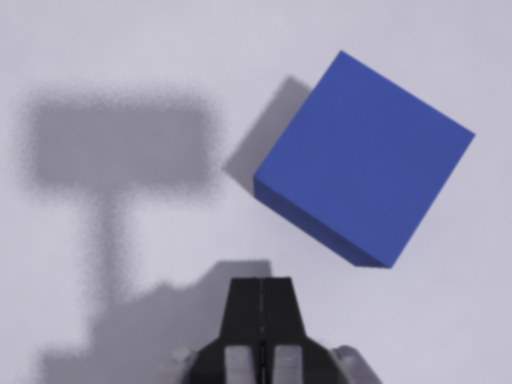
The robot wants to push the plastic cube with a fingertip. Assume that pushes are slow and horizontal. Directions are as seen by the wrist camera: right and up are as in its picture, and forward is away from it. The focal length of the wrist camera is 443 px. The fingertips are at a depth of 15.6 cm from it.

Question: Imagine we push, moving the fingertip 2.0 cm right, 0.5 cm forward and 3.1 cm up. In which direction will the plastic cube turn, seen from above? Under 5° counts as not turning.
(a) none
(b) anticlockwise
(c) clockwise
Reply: a

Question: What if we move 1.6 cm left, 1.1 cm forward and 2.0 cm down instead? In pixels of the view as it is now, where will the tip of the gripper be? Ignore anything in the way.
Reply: [220, 346]

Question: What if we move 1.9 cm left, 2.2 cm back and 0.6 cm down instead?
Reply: [200, 338]

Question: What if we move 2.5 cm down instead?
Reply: [261, 370]
